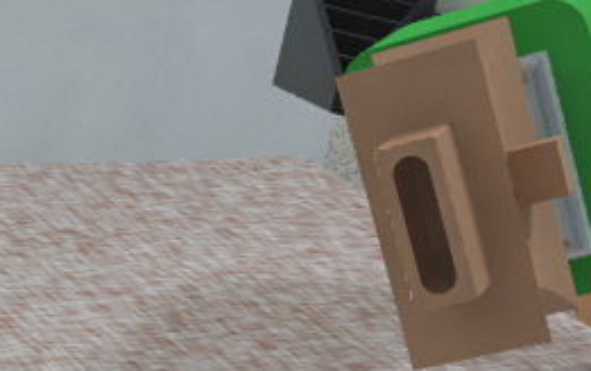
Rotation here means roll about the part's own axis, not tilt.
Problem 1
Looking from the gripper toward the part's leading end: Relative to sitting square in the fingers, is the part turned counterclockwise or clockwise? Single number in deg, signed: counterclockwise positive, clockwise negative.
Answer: -29
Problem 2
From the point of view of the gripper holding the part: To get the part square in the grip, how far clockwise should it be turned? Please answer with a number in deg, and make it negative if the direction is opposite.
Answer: -29
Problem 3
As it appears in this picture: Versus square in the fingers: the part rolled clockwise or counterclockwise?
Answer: counterclockwise
